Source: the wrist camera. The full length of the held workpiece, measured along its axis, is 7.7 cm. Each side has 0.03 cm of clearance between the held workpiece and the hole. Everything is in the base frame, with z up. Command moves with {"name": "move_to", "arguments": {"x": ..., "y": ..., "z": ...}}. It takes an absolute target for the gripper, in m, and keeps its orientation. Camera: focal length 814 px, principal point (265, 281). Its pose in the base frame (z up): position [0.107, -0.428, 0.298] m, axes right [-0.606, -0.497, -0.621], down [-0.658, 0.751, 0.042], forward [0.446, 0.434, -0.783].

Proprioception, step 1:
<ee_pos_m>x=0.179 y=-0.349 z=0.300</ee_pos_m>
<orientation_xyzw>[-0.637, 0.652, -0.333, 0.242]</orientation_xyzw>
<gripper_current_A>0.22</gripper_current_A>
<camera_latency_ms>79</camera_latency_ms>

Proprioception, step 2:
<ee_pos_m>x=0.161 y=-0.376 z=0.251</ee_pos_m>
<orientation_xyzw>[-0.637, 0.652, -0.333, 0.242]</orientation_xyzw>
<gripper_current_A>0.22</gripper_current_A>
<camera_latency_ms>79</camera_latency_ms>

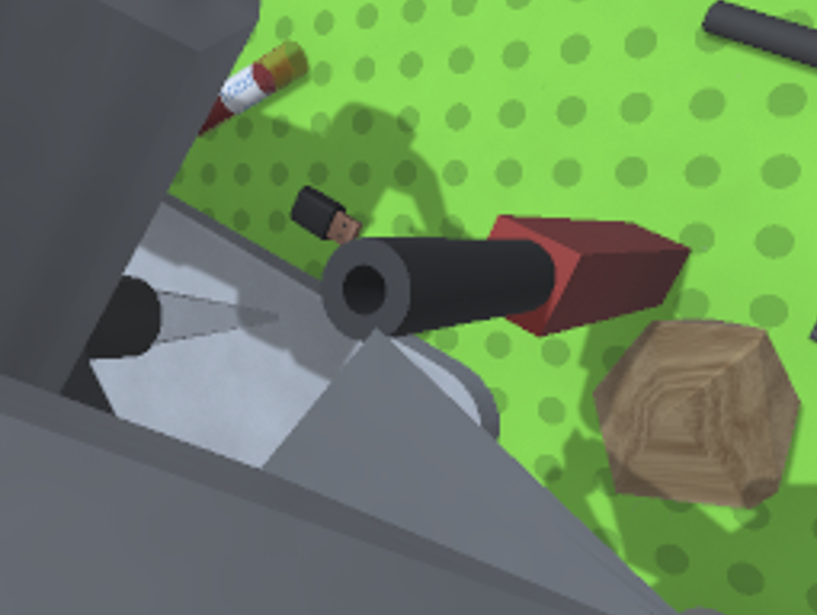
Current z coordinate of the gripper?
0.251

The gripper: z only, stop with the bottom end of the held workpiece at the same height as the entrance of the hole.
{"name": "move_to", "arguments": {"x": 0.161, "y": -0.376, "z": 0.238}}

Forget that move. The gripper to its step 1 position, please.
{"name": "move_to", "arguments": {"x": 0.179, "y": -0.349, "z": 0.300}}

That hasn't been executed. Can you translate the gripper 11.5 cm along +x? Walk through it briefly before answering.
Now at x=0.161 y=-0.376 z=0.251
Move by x=0.115 y=0.000 z=0.000
x: 0.161 + 0.115 = 0.276
y: -0.376 + 0.000 = -0.376
z: 0.251 + 0.000 = 0.251
So: {"name": "move_to", "arguments": {"x": 0.276, "y": -0.376, "z": 0.251}}
